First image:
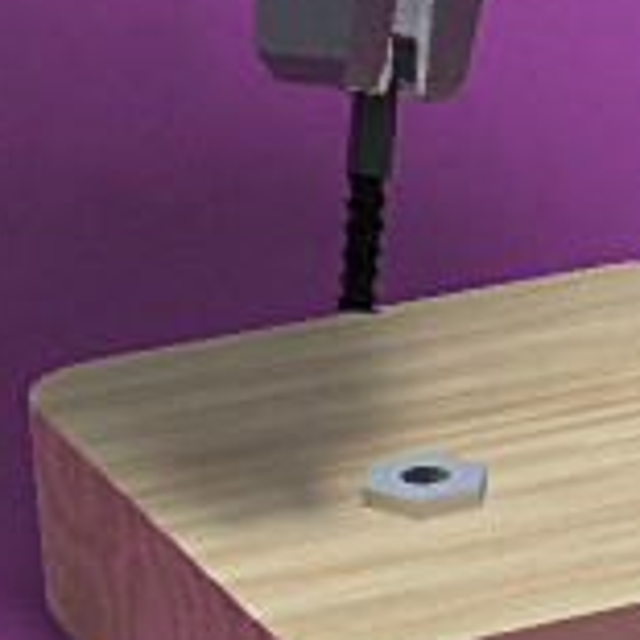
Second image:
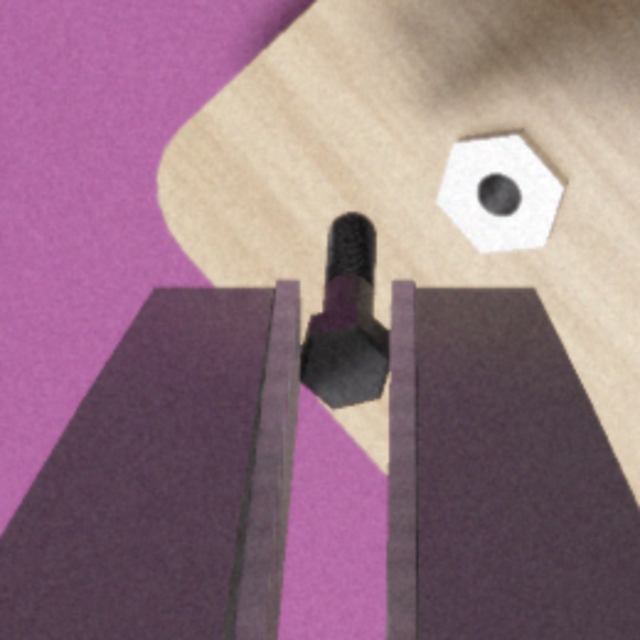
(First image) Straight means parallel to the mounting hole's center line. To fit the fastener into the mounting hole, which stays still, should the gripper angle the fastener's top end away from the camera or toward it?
Angle the top end 19 degrees toward the camera.

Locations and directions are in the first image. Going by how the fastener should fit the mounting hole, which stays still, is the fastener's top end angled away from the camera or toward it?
The top end is angled 19 degrees away from the camera.

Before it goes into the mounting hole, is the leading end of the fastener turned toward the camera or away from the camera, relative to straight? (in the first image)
toward

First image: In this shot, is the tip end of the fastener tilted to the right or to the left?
It's tilted to the left.

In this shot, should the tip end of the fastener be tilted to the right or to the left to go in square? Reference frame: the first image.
It should be tilted to the right.

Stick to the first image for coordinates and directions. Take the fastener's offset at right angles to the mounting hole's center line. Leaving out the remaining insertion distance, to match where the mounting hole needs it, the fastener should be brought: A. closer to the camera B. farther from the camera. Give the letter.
B

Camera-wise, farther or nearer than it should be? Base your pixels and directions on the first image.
Nearer

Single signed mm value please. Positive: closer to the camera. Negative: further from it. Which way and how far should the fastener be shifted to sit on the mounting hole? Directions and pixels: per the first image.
-4

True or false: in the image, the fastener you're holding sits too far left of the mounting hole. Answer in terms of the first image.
True
